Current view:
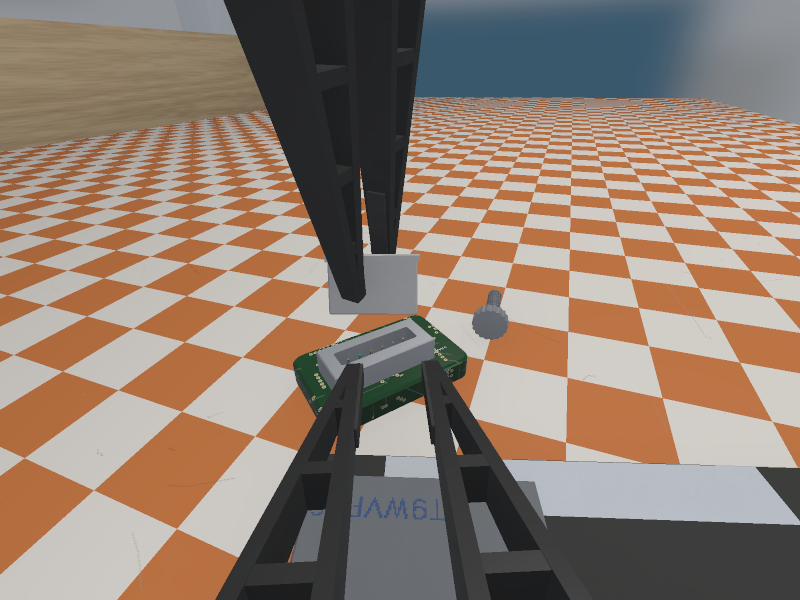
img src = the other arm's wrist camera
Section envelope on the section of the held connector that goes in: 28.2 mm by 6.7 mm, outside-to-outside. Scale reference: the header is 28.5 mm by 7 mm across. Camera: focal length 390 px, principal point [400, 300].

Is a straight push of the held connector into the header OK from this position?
No. Tilt the held connector's rear end 3° to the left and 20° nearer to the camera, pivoting on its bottom. Turn it 32° anticlockwise, as seen from its rear end. Shift the held connector 0.23 cm nearer to the camera. Then slide it straight in.
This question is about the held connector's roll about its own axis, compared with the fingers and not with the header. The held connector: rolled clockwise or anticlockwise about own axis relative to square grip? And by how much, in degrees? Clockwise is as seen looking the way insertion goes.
anticlockwise, 29°
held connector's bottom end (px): [374, 312]
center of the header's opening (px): [376, 344]
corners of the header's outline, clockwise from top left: [333, 353], [406, 326], [417, 336], [341, 365]
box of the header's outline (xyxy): [333, 326, 417, 365]
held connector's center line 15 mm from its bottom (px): [373, 266]
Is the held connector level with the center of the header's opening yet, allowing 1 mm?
no
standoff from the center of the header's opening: 1.16 cm
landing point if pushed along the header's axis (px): [375, 340]
